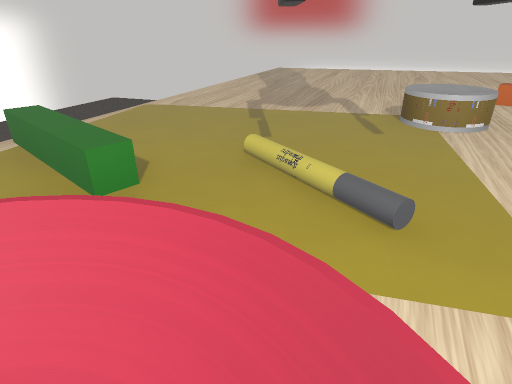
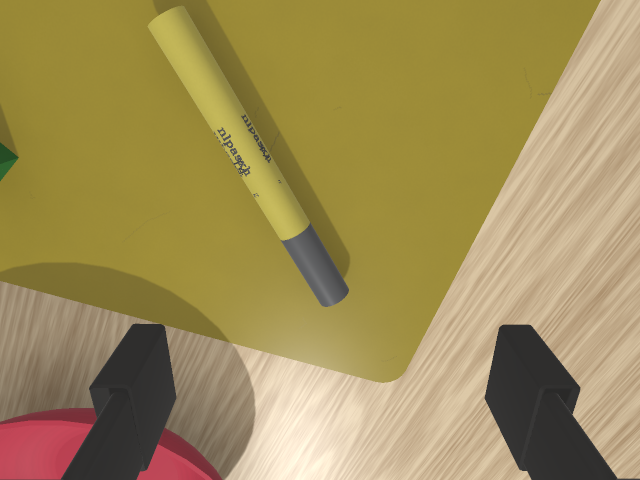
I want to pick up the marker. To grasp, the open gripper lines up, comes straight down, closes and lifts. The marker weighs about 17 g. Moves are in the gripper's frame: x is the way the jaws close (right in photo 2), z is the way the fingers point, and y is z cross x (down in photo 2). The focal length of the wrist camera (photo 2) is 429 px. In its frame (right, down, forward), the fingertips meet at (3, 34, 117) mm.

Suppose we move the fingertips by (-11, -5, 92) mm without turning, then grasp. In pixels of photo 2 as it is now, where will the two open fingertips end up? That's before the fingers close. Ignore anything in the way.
(209, 222) and (396, 223)

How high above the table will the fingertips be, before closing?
7 mm

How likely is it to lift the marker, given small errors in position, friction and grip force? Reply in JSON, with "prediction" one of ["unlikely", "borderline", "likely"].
{"prediction": "likely"}

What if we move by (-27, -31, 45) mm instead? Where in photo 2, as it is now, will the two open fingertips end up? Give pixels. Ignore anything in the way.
(120, 201) and (376, 202)

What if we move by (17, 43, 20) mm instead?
(253, 422) and (498, 422)

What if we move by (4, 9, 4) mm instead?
(193, 379) and (494, 380)
